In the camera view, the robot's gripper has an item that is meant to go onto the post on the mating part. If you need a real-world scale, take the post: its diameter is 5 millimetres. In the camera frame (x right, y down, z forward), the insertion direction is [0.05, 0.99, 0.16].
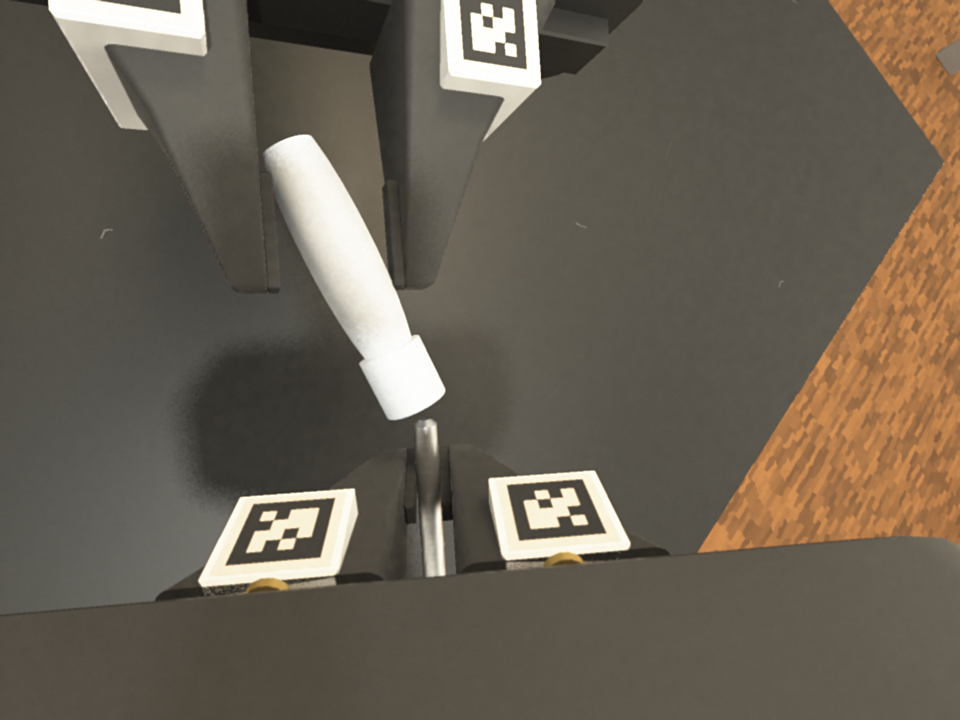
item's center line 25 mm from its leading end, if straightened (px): [408, 276]
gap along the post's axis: 4.0 mm
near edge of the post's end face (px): [424, 420]
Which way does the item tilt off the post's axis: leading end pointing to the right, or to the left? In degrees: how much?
22.2° right
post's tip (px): [424, 418]
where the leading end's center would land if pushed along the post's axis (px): [418, 424]
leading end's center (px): [417, 404]
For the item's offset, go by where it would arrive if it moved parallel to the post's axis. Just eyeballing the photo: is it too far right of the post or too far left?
It's too far left.
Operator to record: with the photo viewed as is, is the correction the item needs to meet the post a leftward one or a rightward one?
Rightward
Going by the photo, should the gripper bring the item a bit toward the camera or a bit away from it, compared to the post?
A bit away from the camera, 3.8 mm.
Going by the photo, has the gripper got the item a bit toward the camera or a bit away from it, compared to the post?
A bit toward the camera, 3.8 mm.
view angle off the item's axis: 76.8°
